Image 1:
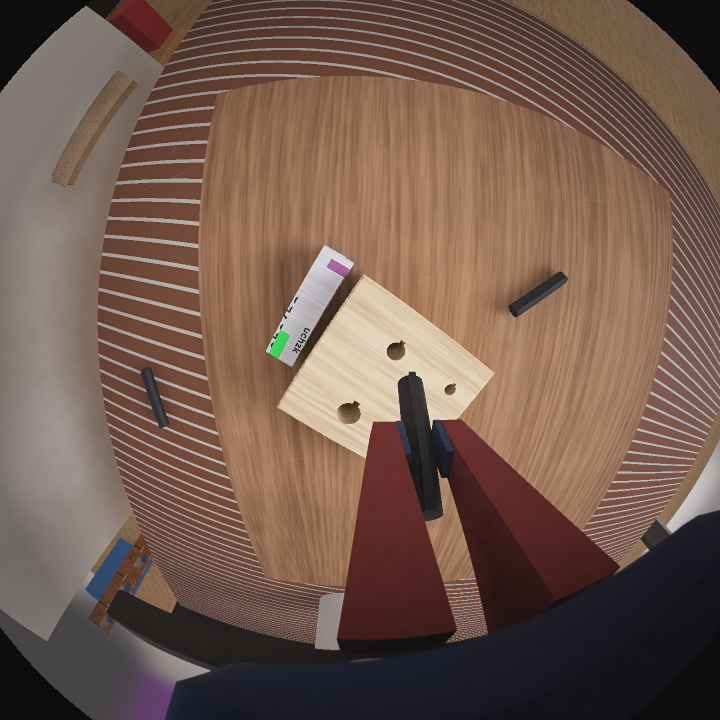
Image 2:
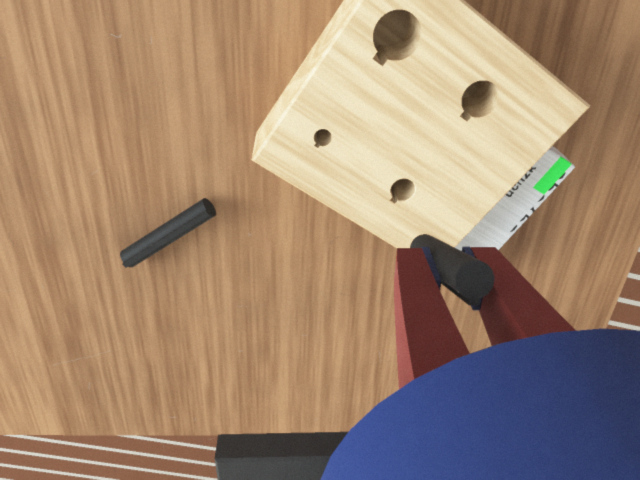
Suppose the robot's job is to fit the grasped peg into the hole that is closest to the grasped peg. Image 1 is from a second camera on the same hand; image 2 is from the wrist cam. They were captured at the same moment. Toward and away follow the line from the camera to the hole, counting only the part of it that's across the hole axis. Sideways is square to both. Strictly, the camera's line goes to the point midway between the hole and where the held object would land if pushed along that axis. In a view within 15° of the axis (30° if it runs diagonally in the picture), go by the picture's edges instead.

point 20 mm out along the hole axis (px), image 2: (411, 214)
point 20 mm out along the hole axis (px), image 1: (401, 363)
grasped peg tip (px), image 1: (410, 383)
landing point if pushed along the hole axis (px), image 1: (395, 351)
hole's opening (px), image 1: (395, 351)
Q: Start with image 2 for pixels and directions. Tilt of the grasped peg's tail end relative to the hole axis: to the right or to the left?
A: right
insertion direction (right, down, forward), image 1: [0.00, -0.30, 0.95]
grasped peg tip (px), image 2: (424, 248)
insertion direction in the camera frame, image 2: [-0.03, -0.53, 0.85]
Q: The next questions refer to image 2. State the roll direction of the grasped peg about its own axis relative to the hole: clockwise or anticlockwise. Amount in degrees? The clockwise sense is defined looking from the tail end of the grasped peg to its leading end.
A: anticlockwise, 35 deg
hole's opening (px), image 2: (403, 190)
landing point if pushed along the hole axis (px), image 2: (402, 189)
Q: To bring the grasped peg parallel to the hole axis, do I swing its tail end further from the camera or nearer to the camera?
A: further
